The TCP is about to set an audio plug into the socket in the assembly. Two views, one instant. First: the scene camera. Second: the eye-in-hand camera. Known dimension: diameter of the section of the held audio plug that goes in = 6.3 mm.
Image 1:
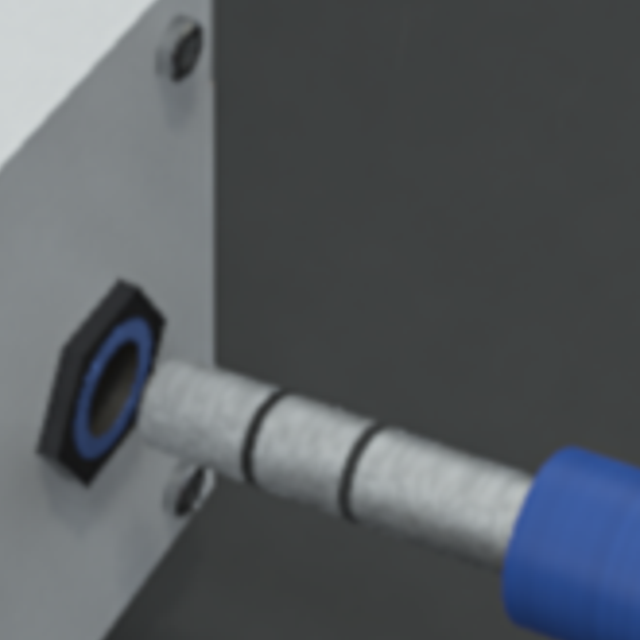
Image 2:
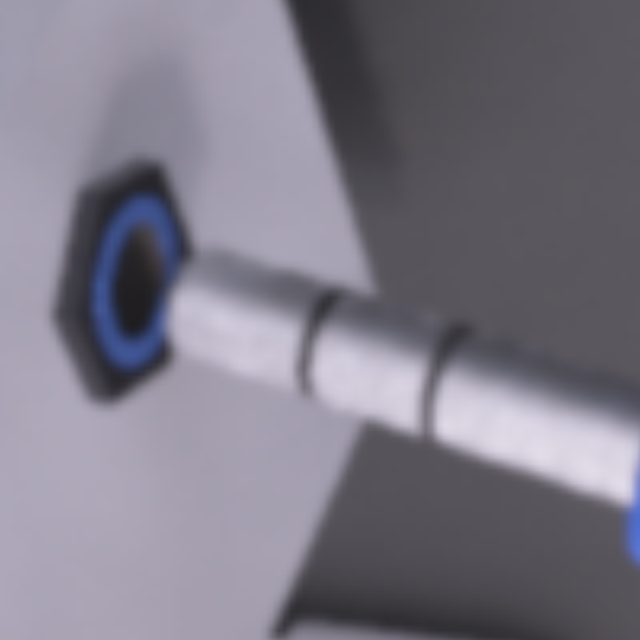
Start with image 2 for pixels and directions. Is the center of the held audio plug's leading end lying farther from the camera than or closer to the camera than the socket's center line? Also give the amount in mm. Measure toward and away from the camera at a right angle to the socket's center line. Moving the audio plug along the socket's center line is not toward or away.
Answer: closer, 0.4 mm
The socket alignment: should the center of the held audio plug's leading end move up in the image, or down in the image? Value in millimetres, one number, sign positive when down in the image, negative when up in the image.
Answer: -0.4
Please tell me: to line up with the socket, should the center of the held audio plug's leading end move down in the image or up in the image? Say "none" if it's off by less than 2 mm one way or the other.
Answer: none
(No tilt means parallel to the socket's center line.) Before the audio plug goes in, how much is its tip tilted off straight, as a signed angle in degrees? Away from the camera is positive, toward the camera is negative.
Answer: +2°
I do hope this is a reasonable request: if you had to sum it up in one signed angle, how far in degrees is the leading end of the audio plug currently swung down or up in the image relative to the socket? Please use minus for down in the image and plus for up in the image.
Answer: +10°
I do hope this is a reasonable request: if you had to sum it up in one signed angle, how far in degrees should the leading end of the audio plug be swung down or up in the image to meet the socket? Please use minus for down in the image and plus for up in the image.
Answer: -10°
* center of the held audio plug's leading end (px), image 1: (157, 398)
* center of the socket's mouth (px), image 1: (113, 388)
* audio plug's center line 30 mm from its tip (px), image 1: (548, 536)
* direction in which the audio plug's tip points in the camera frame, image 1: [-0.86, -0.19, 0.47]
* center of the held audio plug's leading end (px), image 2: (186, 295)
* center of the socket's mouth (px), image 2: (137, 282)
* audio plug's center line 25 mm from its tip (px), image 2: (588, 428)
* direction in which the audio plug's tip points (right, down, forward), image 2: [-0.86, -0.32, 0.40]
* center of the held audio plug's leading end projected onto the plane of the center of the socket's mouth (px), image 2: (133, 289)
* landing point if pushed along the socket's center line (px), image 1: (113, 381)
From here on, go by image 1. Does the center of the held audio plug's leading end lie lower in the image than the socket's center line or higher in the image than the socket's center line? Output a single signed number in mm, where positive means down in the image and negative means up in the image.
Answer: -0.4
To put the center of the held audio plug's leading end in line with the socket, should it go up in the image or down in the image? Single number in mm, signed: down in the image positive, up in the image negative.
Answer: 0.4
